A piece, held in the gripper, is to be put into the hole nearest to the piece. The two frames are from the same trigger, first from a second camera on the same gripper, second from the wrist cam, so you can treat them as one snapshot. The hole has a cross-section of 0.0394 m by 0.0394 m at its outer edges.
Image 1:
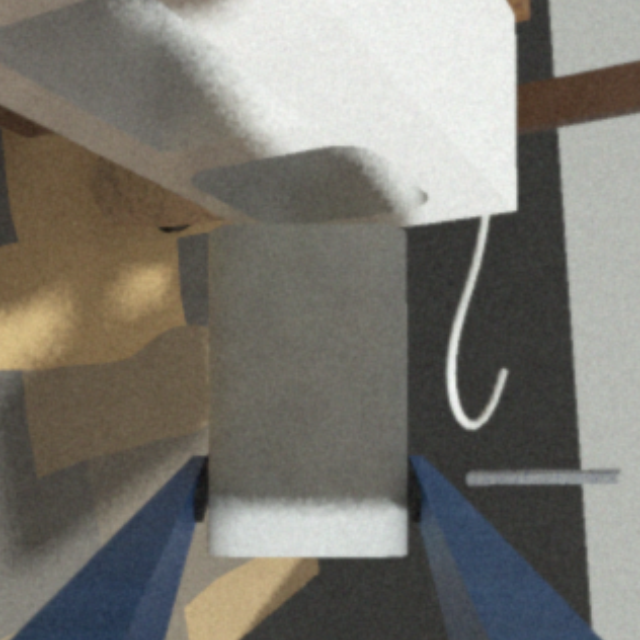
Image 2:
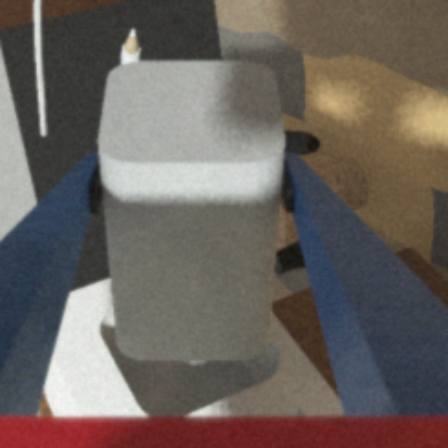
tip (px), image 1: [307, 251]
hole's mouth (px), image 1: [312, 191]
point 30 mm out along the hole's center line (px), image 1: [312, 340]
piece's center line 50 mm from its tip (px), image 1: [307, 496]
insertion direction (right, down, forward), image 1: [0.00, -1.00, 0.03]
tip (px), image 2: [192, 301]
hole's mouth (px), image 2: [188, 342]
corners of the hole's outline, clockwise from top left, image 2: [90, 317], [218, 269], [292, 368], [151, 430]
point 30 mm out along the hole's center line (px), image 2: [187, 261]
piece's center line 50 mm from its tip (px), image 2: [191, 148]
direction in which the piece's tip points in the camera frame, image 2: [0.00, 0.78, 0.62]
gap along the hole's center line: 11.0 mm
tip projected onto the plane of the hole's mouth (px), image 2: [192, 329]
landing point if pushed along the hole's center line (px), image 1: [307, 198]
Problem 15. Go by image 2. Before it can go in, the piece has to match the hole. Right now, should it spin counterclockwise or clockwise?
counterclockwise
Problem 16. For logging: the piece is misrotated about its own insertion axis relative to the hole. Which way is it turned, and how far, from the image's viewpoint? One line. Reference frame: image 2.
clockwise 27 degrees
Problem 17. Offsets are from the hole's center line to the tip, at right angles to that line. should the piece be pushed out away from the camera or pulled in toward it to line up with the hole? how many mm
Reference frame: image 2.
pulled in toward the camera, 4.3 mm
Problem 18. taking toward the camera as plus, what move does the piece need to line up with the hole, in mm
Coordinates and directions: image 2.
+4.3 mm
